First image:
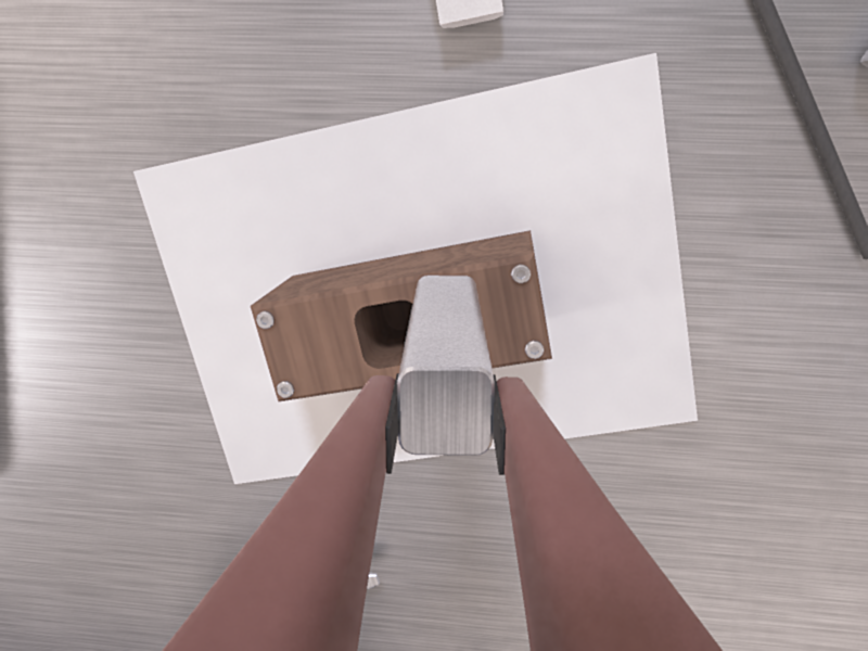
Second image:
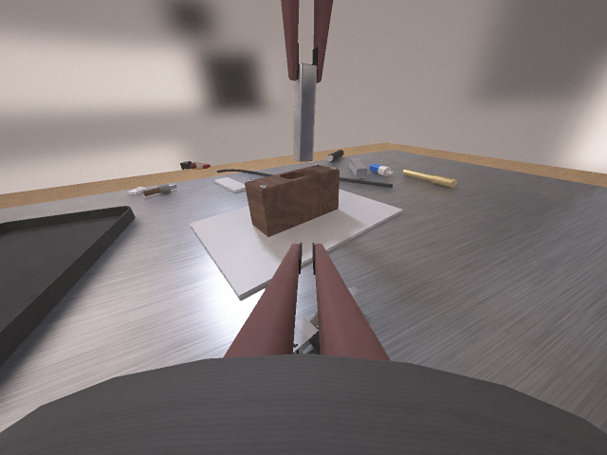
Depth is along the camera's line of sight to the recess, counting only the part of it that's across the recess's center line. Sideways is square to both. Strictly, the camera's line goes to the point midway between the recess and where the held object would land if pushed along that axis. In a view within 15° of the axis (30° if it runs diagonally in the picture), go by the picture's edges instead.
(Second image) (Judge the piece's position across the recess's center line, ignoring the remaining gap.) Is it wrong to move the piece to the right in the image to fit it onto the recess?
Yes
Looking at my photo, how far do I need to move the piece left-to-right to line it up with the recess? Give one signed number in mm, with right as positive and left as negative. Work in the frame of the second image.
-13 mm
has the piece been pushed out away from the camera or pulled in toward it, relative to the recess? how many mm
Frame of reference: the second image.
pushed out away from the camera, 22 mm
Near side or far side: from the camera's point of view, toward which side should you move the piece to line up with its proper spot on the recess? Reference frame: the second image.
Near side
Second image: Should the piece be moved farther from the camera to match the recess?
No
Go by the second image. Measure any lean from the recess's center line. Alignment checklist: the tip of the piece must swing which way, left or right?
right
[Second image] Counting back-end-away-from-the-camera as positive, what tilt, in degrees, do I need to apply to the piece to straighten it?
-3 degrees
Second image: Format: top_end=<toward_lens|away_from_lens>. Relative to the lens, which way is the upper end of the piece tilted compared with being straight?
top_end=away_from_lens
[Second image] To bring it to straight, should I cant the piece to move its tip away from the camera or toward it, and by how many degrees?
Tip away from the camera, 3°
